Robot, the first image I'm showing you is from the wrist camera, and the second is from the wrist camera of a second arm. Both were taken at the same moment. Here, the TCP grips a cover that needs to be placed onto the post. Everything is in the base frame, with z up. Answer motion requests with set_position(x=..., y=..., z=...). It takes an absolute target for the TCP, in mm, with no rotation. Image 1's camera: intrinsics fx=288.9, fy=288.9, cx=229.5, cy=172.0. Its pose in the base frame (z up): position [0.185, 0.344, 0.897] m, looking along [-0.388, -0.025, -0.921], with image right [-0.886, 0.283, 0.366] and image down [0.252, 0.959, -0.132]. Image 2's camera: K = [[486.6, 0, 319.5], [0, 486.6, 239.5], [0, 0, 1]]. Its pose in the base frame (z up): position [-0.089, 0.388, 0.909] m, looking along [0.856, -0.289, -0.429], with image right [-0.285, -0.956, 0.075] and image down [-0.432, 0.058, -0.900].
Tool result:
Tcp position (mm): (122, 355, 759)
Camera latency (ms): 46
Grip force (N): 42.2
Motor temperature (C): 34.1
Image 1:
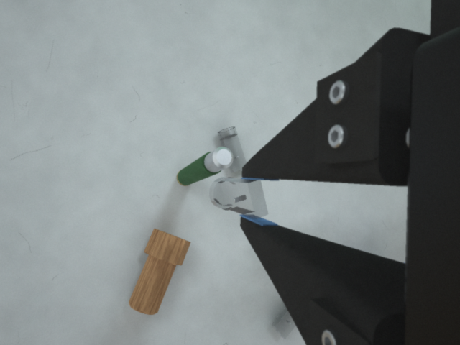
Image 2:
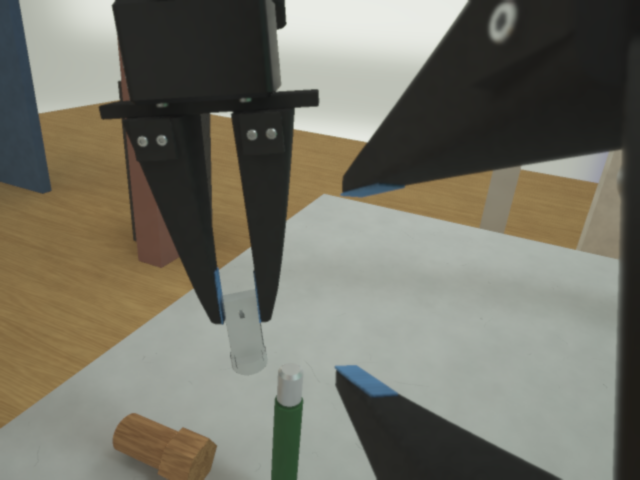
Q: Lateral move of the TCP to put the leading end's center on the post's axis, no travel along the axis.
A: set_position(x=114, y=333, z=759)
